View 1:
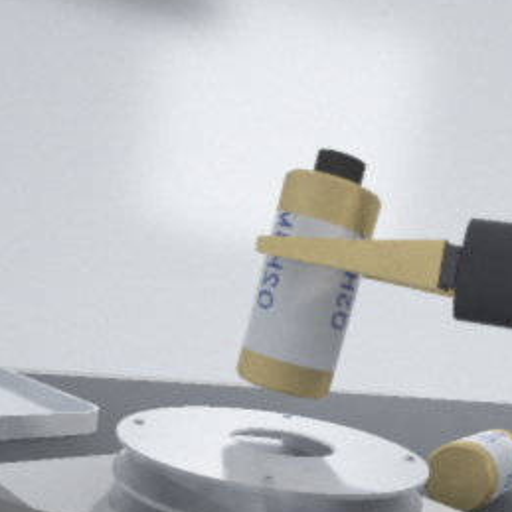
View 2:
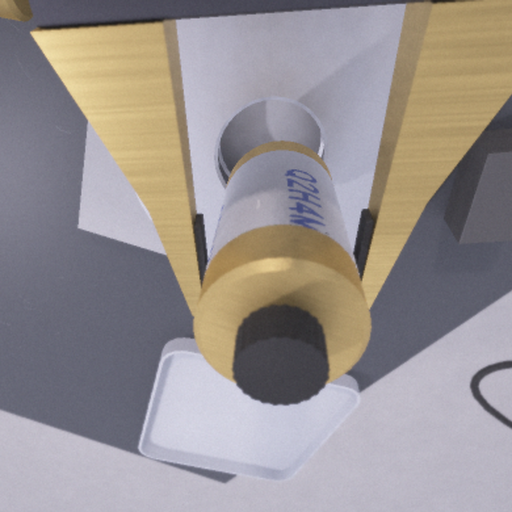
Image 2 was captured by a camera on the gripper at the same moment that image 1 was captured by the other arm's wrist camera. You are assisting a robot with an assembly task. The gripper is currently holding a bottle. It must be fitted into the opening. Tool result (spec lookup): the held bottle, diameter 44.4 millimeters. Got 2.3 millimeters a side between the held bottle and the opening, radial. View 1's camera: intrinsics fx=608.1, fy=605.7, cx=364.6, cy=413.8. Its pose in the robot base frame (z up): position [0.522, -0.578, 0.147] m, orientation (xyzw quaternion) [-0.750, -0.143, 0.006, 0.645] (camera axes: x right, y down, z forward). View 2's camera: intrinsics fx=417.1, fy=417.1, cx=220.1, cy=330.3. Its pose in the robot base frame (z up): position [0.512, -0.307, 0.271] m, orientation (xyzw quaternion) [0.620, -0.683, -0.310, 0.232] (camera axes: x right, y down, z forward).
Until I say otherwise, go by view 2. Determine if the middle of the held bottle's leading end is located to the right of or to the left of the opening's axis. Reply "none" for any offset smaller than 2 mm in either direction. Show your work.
Leading end at (278, 195), opening at (270, 158)
Gap along the axis ≈ 26.6 mm
Pushed straight in, it lands at (276, 167)
Its miss has a component of 6.1 px to the right
Scale that way ≈ 2.18 px/mm
Offset = 6.1 / 2.18 = 2.8 mm
So: right
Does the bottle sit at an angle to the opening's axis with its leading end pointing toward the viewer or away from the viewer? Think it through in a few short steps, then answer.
If it were straight, the bottle would be seen about 28° from end-on
It's seen about 22° from end-on
Its rear end leans 28 - 22 = 6° toward the viewer, so its leading end points away from the viewer
So: away
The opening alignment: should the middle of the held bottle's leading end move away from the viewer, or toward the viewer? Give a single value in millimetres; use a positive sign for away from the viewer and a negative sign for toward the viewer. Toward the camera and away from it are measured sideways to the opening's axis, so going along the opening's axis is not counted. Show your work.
View 2: leading end at (278, 195), opening at (270, 158)
View 1: leading end at (281, 386), opening at (283, 441)
Let g be the gap along the axis, d the offset away from view 2's camera, and s the offset to the right in view 2
s ≈ 2.8 mm
In view 2 it looks 14.5 mm out along the axis: 0.39 g + 0.92 d - 0.02 s = 14.5
In view 1 it looks 25.5 mm out along the axis: 0.97 g + 0.07 d - 0.22 s = 25.5
Solving: g = 26.6 mm, d = 4.5 mm
So: -4.5
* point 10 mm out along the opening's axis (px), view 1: (287, 421)
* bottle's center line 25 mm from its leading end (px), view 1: (295, 334)
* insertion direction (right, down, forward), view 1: [-0.18, 0.97, 0.17]
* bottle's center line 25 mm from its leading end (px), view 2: (278, 220)
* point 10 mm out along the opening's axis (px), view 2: (270, 168)
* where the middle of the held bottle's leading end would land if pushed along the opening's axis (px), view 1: (273, 440)
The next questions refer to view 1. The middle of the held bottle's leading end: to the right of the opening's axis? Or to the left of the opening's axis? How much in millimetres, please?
left, 5.1 mm
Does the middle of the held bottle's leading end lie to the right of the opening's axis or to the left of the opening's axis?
left
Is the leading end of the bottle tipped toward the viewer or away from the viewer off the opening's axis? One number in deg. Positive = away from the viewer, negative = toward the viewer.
1
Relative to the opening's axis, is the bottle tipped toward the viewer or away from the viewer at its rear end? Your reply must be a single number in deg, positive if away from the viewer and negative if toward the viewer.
-1
